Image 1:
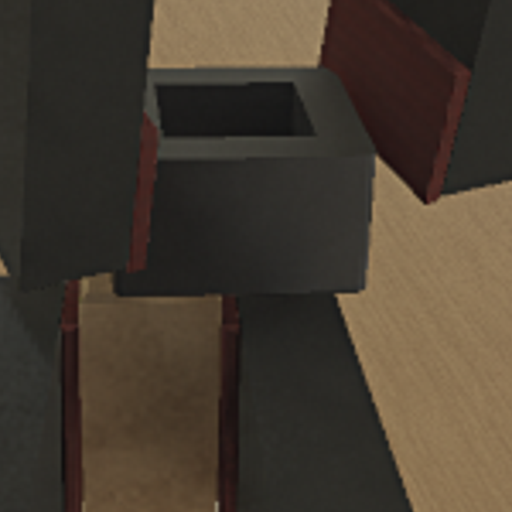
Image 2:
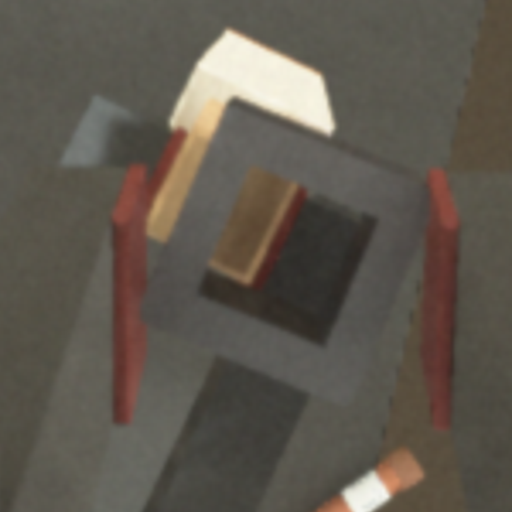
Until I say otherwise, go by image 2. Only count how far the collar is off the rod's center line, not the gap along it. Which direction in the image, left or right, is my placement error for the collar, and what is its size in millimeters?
Right, 7.5 mm

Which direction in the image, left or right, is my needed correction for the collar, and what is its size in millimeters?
Left, 7.5 mm

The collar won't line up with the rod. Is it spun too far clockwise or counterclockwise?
It's spun 3° too far counterclockwise.

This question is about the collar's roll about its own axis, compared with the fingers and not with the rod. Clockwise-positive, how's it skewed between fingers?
+22°

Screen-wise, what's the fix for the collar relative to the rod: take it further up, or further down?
Take it further up on the screen.
